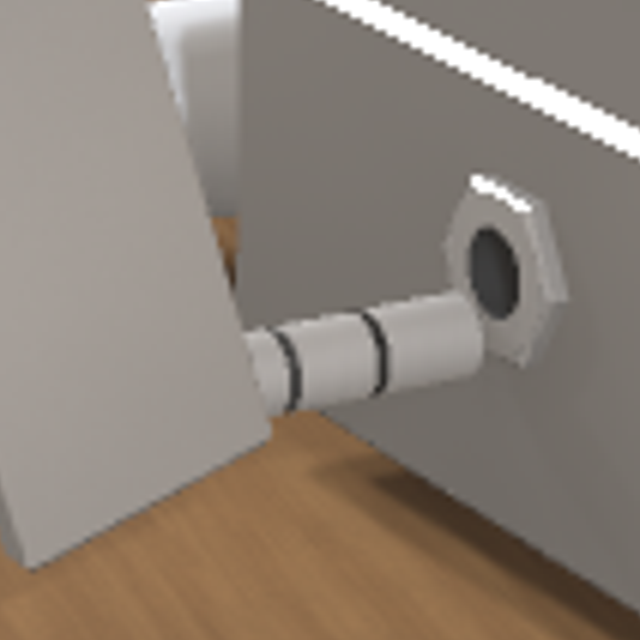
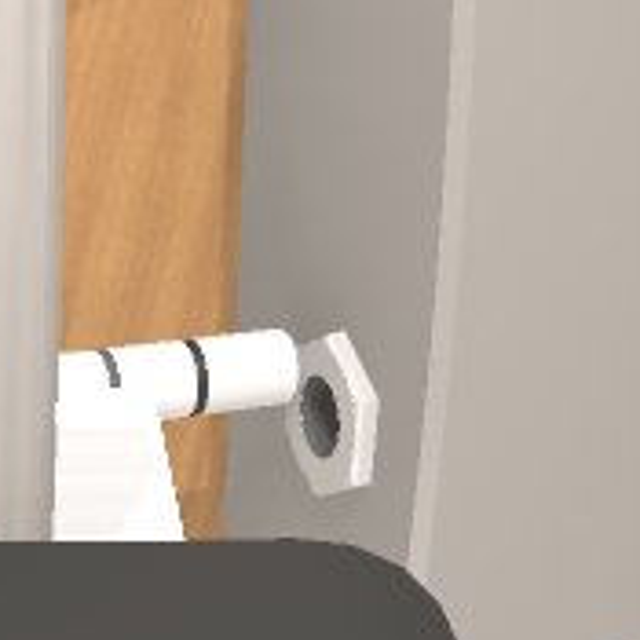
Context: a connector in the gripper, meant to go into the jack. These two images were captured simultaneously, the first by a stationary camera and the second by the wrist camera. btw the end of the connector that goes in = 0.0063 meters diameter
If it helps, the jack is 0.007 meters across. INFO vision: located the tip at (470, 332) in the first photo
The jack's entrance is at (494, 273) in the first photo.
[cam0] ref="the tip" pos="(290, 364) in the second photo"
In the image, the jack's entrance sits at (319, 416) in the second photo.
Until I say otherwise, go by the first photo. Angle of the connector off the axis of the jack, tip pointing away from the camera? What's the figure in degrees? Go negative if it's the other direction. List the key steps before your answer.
If it were straight, the connector would be seen about 59° from end-on
It's seen about 59° from end-on
Its tail end leans 59 - 59 = 0°
=> 0
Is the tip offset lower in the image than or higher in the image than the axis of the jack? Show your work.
Tip at (470, 332), jack at (494, 273)
Gap along the axis ≈ 0.2 mm
Pushed straight in, it lands at (472, 332)
Its miss has a component of 52.9 px down in the image
Scale that way ≈ 13.6 px/mm
Offset = 52.9 / 13.6 = 3.9 mm
=> lower
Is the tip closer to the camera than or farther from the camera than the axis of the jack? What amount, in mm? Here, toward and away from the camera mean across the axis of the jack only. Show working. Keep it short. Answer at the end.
The first photo: tip at (470, 332), jack at (494, 273)
The second photo: tip at (290, 364), jack at (319, 416)
Let g be the gap along the axis, d the offset away from the first photo's camera, and s the offset downward in the first photo
s ≈ 3.9 mm
In the first photo it looks 2.6 mm out along the axis: 0.85 g + 0.53 d = 2.6
In the second photo it looks -4.8 mm across the axis (down is positive): -1.0 d - 0.02 s = -4.8
Solving: g = 0.1 mm, d = 4.7 mm
=> farther, 4.7 mm
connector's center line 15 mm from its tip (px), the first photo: (297, 367)
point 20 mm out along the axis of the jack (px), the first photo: (260, 320)
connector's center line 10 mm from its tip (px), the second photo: (181, 378)
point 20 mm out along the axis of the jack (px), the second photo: (90, 449)
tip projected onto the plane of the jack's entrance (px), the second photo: (292, 364)
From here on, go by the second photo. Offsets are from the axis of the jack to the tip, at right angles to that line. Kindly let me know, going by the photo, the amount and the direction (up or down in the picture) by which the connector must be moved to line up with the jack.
Down, 4.7 mm
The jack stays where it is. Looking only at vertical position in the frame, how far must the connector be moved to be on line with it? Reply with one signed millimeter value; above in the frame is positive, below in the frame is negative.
-4.7 mm
